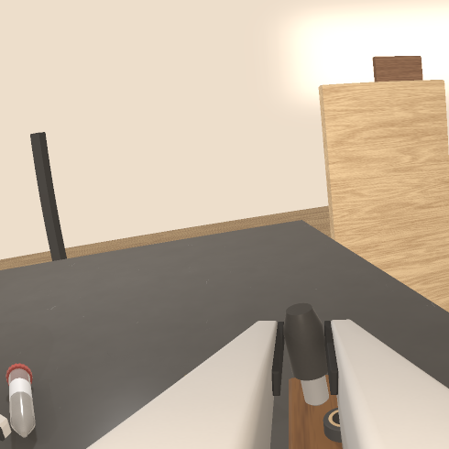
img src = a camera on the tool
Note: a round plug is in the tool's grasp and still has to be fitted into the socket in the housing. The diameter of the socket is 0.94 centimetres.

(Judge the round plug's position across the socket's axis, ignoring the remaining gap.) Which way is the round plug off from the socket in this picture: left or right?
left
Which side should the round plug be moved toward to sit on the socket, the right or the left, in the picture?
right
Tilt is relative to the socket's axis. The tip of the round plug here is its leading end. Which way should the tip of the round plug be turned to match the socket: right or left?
Left
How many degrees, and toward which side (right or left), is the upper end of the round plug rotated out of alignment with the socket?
5° to the left
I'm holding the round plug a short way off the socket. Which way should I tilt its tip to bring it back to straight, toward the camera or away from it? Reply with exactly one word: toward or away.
toward
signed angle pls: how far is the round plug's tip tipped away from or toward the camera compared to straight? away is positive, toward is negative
+3°
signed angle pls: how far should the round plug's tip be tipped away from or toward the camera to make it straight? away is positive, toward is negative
-3°
